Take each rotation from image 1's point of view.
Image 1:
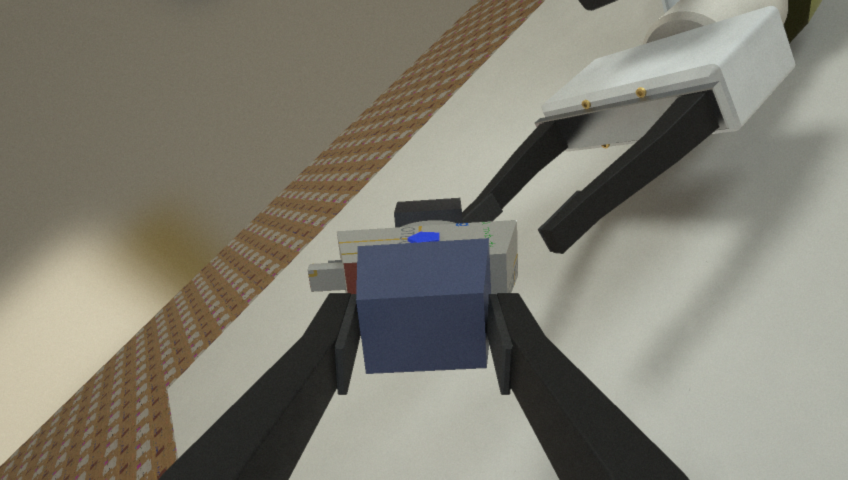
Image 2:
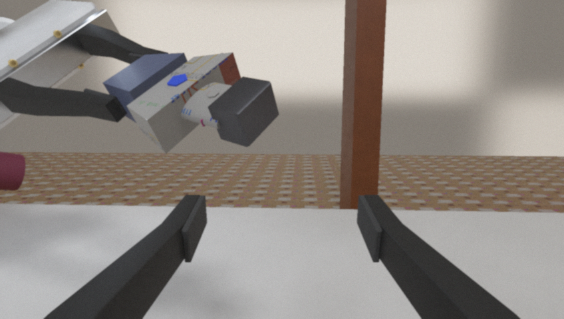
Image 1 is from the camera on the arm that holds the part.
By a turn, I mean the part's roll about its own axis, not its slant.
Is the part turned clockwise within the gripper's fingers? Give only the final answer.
no
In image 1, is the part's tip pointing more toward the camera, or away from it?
away
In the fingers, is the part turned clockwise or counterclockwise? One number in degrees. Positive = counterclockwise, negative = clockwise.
4
